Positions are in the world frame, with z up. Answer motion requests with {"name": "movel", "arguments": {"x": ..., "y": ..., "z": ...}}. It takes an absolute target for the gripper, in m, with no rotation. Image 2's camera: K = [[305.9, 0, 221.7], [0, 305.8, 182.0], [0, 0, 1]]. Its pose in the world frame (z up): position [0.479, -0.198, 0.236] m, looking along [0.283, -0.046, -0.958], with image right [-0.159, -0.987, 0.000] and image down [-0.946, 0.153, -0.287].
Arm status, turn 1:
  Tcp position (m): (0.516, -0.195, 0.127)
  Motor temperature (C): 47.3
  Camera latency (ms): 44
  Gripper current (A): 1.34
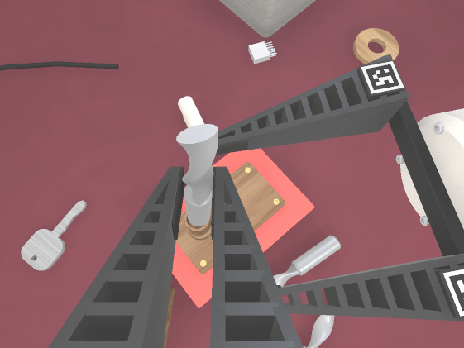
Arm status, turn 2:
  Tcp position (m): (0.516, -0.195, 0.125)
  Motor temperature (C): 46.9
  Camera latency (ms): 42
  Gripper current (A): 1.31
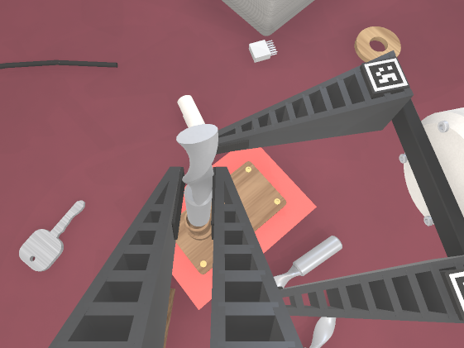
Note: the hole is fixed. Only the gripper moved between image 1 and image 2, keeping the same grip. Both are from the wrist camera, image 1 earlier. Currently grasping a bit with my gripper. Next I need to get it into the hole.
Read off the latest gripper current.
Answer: 1.31 A

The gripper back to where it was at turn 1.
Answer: {"name": "movel", "arguments": {"x": 0.516, "y": -0.195, "z": 0.127}}
